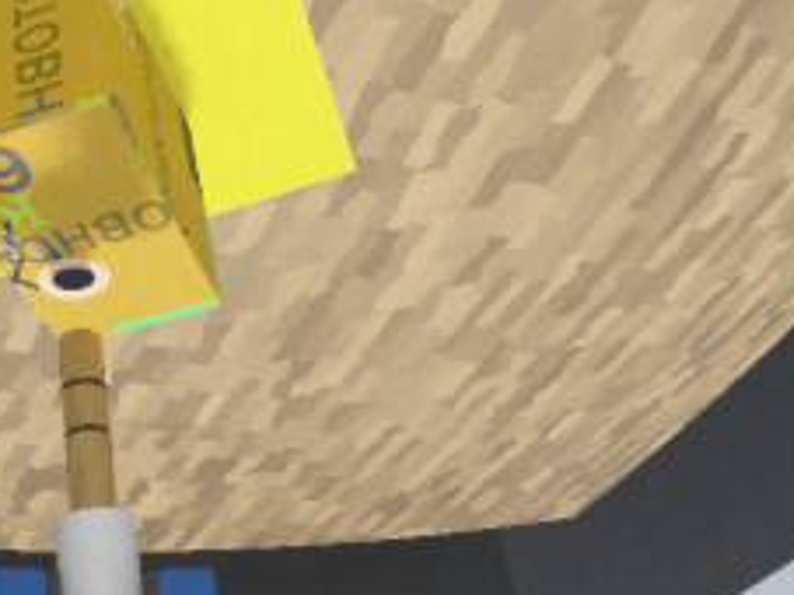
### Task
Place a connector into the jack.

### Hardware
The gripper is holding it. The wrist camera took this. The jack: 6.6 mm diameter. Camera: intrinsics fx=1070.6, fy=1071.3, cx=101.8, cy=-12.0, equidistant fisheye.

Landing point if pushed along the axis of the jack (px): [75, 285]
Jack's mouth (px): [73, 278]
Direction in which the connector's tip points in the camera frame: [-0.08, -0.64, 0.77]

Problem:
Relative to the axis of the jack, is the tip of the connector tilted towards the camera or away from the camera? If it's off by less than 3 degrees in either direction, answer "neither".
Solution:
neither
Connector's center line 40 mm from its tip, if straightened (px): [101, 592]
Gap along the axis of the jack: 8.9 mm
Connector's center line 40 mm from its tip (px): [101, 592]
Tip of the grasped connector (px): [79, 335]
